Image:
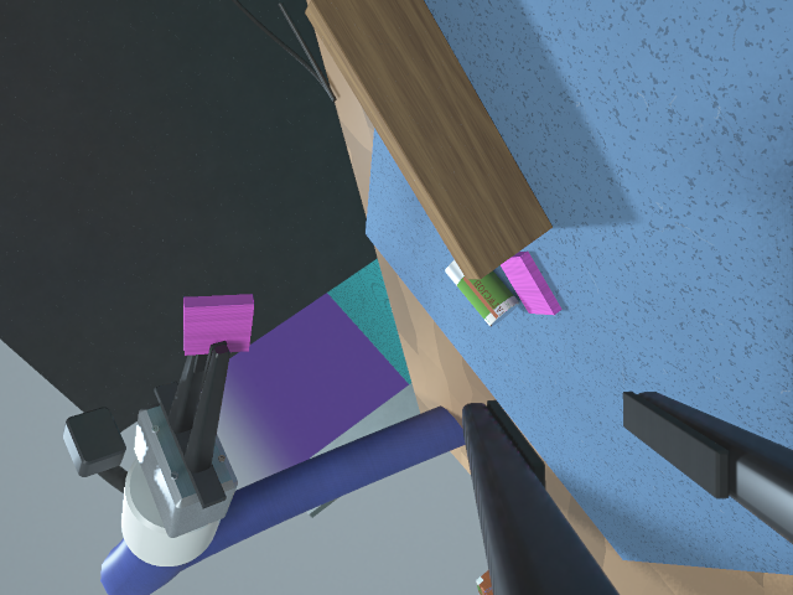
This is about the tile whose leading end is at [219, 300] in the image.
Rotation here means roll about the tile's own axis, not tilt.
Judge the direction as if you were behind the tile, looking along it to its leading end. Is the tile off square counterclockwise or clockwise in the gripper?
counterclockwise
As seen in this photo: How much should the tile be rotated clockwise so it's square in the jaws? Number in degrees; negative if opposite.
-17
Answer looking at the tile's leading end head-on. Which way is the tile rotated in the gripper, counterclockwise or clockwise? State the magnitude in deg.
clockwise, 17°
